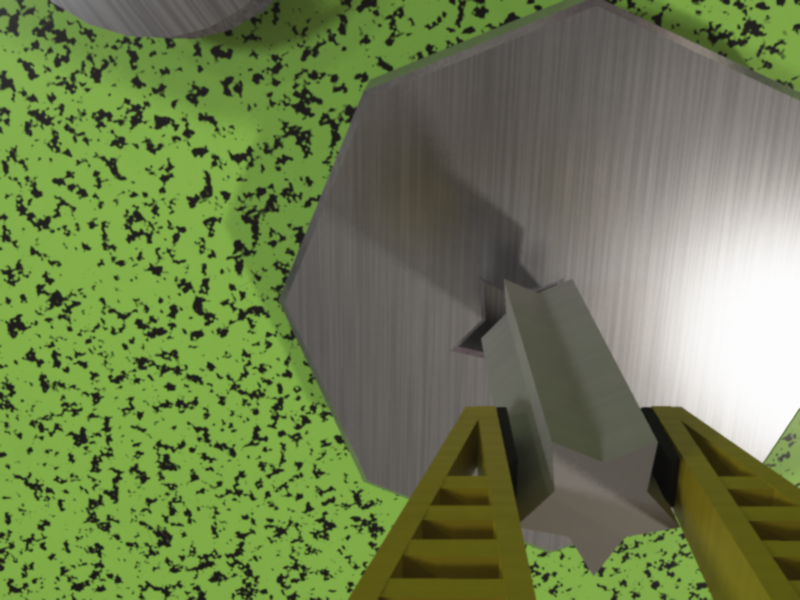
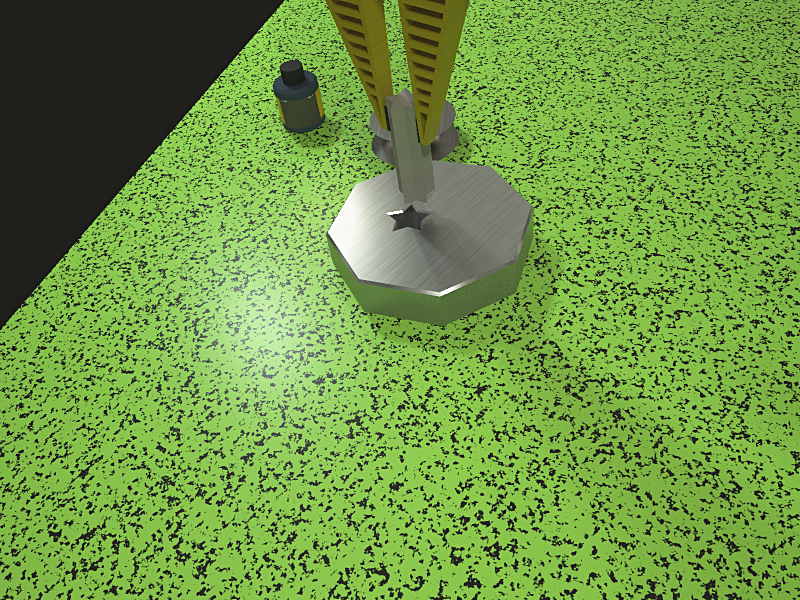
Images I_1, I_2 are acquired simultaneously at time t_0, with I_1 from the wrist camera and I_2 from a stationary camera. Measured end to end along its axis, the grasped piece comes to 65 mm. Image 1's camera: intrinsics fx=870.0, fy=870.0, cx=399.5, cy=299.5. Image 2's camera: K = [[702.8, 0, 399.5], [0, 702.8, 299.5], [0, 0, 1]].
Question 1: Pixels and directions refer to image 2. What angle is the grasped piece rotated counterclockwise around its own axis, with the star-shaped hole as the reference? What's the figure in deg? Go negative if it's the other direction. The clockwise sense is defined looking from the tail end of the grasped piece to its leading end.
1.3
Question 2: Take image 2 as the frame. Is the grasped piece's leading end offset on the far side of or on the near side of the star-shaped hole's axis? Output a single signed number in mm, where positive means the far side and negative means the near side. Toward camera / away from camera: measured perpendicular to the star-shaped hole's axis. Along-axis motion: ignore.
4
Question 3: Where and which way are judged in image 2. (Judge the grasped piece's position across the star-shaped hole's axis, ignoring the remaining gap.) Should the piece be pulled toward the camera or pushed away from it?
pulled
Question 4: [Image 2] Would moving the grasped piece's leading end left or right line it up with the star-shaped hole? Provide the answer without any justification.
Left
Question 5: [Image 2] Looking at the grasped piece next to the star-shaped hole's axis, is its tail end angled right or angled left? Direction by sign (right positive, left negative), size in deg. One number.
-0.5
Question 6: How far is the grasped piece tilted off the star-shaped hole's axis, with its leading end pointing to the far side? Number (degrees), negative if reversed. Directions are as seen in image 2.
0.6
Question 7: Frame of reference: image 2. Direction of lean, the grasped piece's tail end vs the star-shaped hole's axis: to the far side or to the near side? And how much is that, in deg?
0.6 deg to the near side
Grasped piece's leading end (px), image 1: (535, 322)
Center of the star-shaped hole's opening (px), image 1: (517, 331)
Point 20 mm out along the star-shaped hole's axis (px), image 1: (528, 368)
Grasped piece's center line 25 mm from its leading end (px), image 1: (554, 375)
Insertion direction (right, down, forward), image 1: [0.02, -0.33, 0.94]
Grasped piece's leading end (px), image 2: (416, 193)
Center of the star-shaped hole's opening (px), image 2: (409, 217)
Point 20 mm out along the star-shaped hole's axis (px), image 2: (405, 191)
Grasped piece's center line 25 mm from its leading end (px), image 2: (412, 159)
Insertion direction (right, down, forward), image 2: [0.11, 0.68, 0.73]
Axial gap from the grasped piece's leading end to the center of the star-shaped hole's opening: 14 mm
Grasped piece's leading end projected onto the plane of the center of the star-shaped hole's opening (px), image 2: (419, 211)
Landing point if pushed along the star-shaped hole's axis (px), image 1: (527, 299)
